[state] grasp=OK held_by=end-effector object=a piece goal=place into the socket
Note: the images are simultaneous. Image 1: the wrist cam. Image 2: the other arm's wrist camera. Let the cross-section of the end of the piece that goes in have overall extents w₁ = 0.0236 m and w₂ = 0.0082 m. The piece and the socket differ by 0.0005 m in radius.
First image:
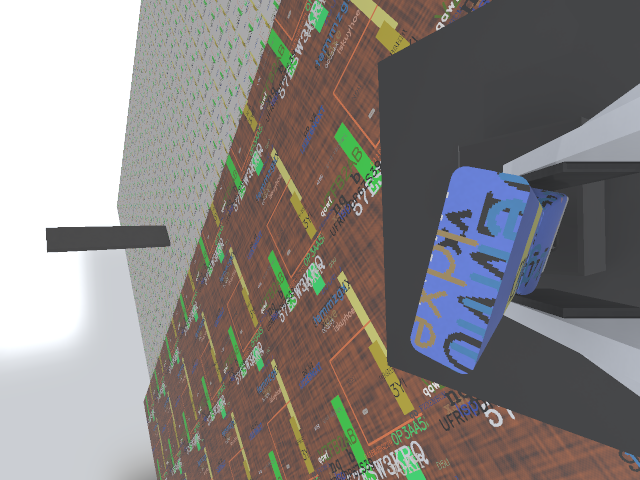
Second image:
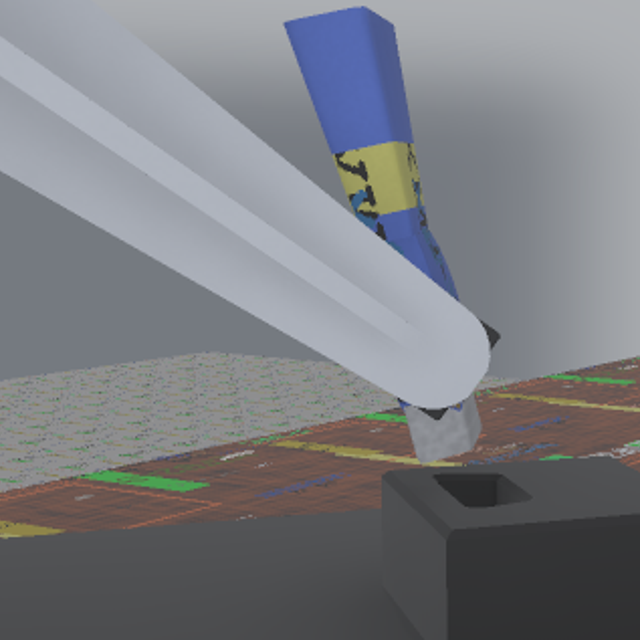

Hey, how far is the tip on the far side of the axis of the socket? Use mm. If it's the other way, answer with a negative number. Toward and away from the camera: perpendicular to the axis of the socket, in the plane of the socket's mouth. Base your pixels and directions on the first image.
-3.1
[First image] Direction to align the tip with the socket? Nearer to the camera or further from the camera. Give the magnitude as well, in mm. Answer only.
further, 3.1 mm
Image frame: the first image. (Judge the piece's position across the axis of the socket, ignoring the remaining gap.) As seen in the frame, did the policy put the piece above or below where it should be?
Below
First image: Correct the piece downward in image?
No
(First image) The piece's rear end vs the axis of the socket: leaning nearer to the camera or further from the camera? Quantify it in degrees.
nearer, 12.9°
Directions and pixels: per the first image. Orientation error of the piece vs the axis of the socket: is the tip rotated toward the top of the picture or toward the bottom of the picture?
up
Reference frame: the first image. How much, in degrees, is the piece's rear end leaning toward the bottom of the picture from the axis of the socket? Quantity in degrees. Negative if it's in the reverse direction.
+4.2
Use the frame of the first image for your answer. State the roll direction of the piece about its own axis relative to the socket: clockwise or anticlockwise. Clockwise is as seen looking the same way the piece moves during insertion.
clockwise
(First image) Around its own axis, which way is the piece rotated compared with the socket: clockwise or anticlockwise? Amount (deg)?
clockwise, 18.6°
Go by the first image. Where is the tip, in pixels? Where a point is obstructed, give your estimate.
[540, 232]
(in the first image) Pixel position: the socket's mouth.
[538, 209]
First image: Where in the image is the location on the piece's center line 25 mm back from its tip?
[521, 242]
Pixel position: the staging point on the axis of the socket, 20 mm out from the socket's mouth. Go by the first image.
[506, 209]
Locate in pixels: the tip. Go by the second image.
[452, 445]
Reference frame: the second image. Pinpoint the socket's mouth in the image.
[482, 488]
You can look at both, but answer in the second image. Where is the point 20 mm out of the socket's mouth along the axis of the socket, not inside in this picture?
[481, 360]
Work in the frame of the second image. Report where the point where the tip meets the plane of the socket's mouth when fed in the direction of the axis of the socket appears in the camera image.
[453, 481]
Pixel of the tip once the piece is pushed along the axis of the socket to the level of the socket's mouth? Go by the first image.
[549, 231]
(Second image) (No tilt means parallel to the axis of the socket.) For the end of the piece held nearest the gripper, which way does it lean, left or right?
left
